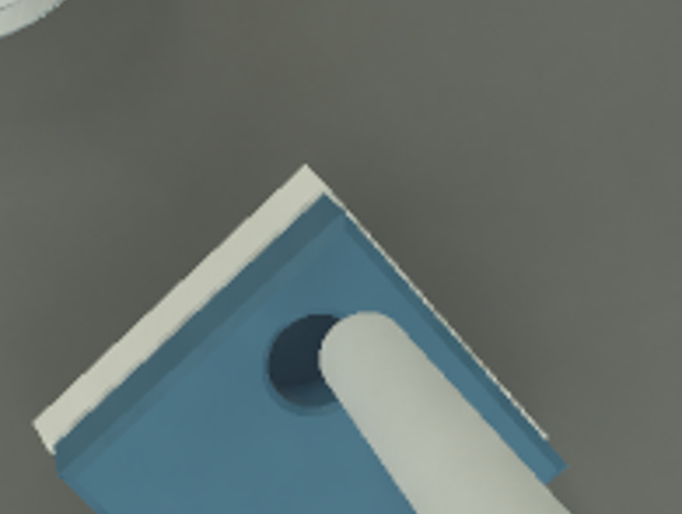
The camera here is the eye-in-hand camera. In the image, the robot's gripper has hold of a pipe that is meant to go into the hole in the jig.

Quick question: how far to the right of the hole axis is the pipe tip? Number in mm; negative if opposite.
3

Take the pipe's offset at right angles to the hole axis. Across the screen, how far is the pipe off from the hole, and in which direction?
3 mm to the right

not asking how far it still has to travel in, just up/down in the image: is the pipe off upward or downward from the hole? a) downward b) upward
b

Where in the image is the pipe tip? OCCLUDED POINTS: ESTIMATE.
(363, 355)

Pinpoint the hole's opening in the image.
(317, 363)

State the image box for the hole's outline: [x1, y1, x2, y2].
[269, 316, 365, 409]

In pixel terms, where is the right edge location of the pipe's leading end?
(406, 355)

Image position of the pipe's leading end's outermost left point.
(319, 355)

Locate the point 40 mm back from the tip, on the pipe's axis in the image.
(447, 461)

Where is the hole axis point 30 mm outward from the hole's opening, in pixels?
(367, 435)

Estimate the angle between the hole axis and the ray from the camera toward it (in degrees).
21 degrees

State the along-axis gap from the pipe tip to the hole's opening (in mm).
11 mm

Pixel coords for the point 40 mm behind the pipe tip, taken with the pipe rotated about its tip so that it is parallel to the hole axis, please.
(447, 461)

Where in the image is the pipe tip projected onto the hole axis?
(334, 388)

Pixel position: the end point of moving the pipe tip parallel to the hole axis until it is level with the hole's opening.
(344, 331)
